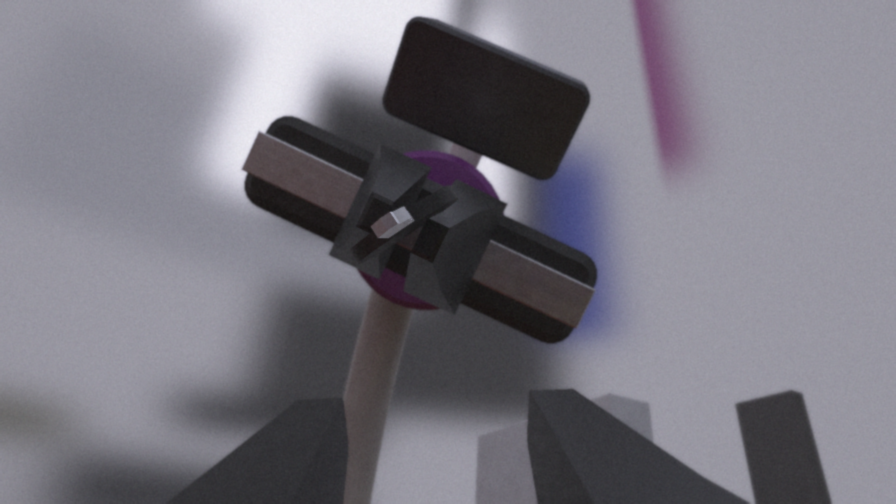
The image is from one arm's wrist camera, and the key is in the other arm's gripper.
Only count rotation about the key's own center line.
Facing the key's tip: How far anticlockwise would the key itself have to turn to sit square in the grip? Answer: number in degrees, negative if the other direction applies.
31

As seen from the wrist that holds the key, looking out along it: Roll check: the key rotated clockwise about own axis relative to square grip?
No

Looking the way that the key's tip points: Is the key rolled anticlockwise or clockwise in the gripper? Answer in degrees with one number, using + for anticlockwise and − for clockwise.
31
